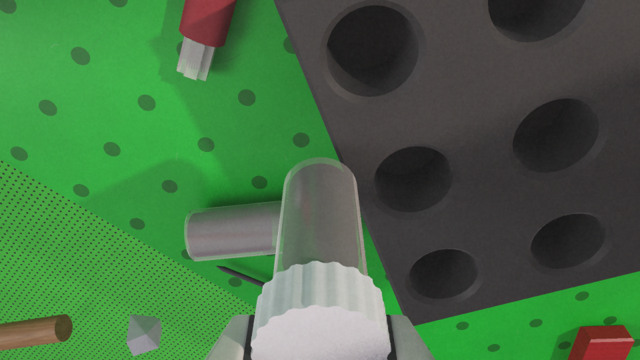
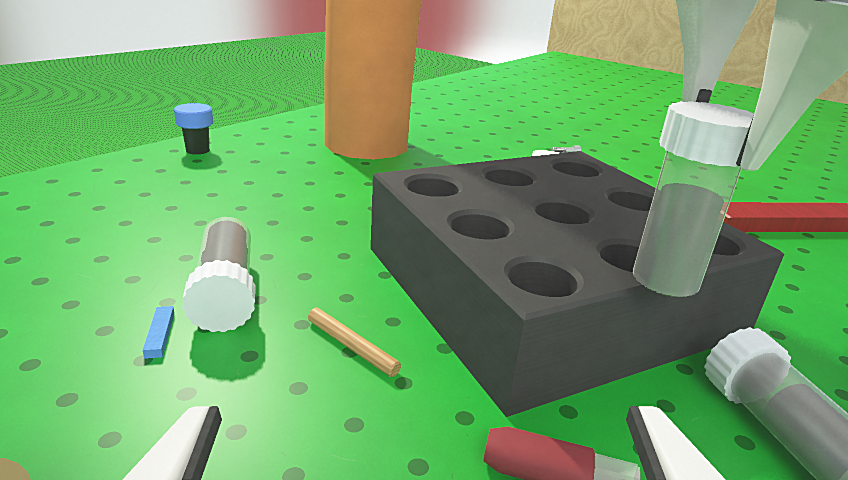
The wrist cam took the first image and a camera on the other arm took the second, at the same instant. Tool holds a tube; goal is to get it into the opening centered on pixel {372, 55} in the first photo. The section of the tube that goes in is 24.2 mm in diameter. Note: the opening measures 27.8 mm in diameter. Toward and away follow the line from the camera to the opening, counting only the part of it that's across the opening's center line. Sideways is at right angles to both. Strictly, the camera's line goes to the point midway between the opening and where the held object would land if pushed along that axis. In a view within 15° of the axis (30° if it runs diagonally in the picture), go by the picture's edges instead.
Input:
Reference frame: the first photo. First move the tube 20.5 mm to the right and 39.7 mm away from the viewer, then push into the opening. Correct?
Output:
No. That move goes the wrong way. Move the tube 20.5 mm to the right and 39.7 mm toward the viewer. Then push it straight in.
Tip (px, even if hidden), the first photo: (320,187)
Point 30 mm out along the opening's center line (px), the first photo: (384,95)
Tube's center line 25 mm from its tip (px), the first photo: (320,235)
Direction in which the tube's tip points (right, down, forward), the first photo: [0.00, -0.54, 0.84]
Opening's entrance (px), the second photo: (543,274)
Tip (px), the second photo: (665,280)
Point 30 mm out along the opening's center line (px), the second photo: (556,206)
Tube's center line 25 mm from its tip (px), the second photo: (683,221)
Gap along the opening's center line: 7.4 mm
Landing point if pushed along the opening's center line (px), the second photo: (659,297)
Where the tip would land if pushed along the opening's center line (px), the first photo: (320,175)
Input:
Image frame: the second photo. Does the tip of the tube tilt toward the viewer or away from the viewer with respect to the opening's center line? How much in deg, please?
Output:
0.0°
